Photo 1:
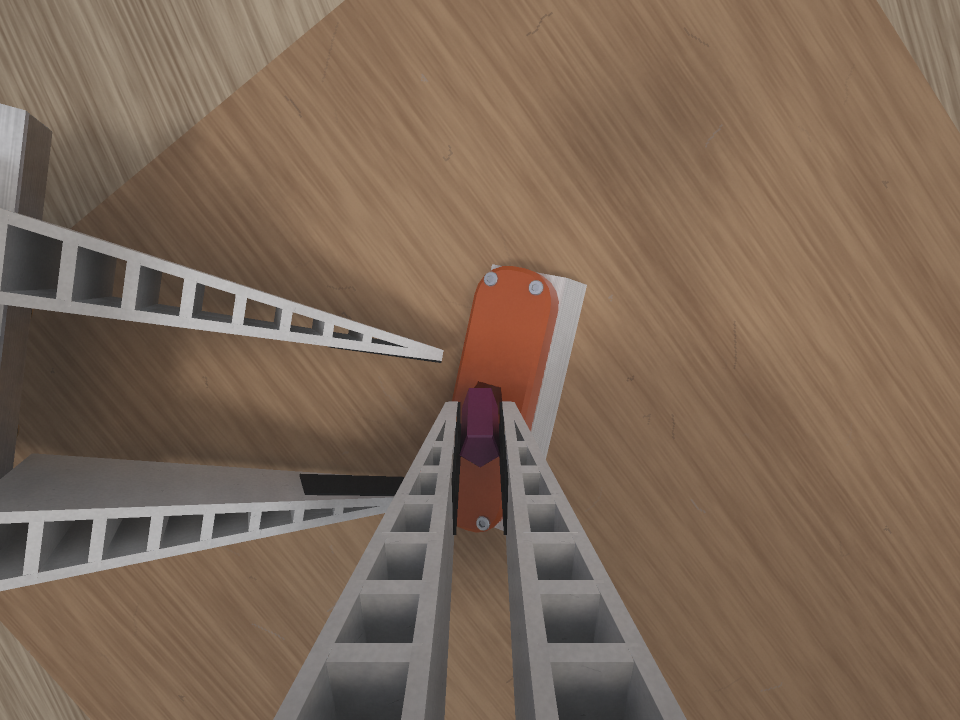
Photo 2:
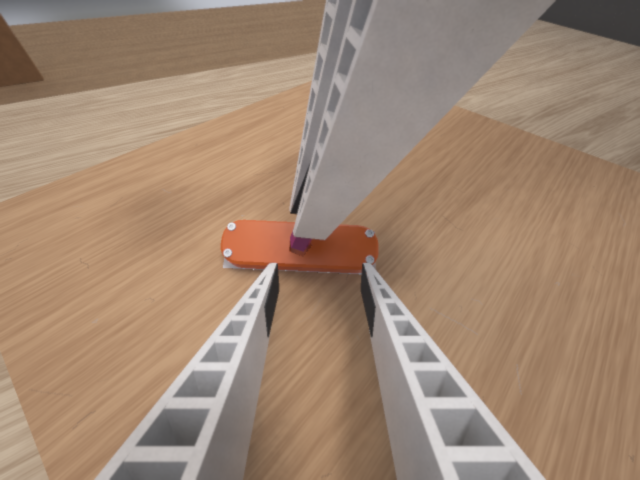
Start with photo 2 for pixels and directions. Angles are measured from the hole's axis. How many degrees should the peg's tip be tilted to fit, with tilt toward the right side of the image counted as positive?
24°
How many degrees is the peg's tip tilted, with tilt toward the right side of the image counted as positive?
-24°
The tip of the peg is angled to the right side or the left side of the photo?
It is angled to the left side.
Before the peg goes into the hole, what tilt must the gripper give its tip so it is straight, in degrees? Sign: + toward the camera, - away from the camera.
-22°
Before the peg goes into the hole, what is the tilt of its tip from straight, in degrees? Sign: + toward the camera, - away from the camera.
+22°
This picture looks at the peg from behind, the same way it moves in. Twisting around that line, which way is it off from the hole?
Counterclockwise.
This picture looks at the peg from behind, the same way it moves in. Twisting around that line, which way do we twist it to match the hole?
Clockwise.
